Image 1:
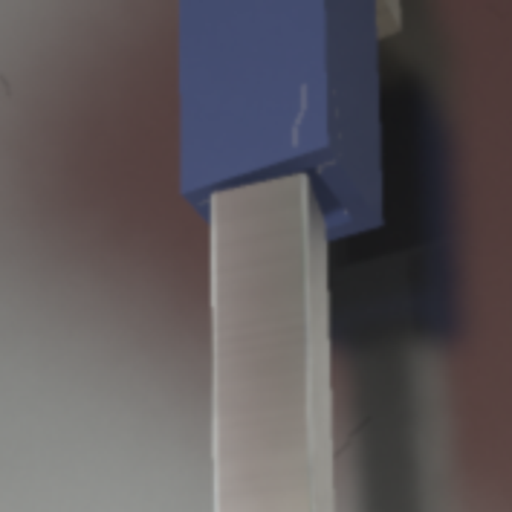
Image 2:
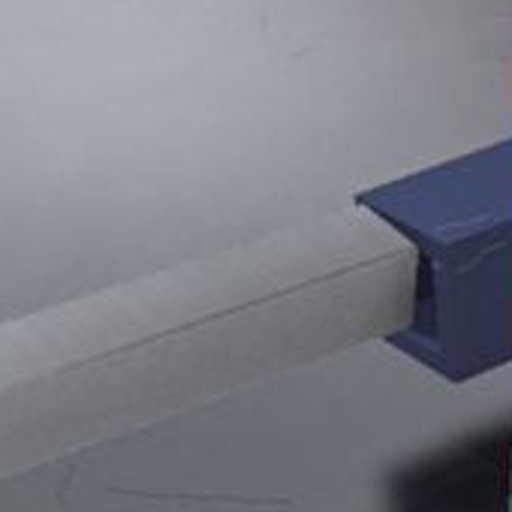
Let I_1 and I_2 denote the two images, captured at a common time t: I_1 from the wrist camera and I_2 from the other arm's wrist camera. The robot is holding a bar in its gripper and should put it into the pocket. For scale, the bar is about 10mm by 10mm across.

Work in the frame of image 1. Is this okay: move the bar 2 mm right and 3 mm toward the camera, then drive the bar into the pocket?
Not yet. That move goes the wrong way. Tilt the bar's rear end 3 deg away from the camera, pivoting on its tip. Twist it 10 deg counterclockwise, as seen from its rear end. Move the bar 2 mm right and 3 mm away from the camera. Then guide it straight in.
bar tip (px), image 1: (269, 212)
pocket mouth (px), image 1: (284, 210)
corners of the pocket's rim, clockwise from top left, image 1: (212, 199), (313, 166), (353, 220), (258, 248)
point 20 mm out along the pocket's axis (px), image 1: (287, 390)
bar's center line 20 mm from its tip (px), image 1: (273, 392)
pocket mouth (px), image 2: (404, 289)
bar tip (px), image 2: (385, 265)
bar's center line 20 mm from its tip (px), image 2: (220, 323)
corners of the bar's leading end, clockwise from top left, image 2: (360, 202), (417, 247), (411, 328), (355, 282)
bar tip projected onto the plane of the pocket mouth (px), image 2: (400, 259)
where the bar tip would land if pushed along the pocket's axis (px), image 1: (269, 195)
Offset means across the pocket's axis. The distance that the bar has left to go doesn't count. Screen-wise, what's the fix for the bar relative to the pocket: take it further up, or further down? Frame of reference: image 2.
Take it further down on the screen.
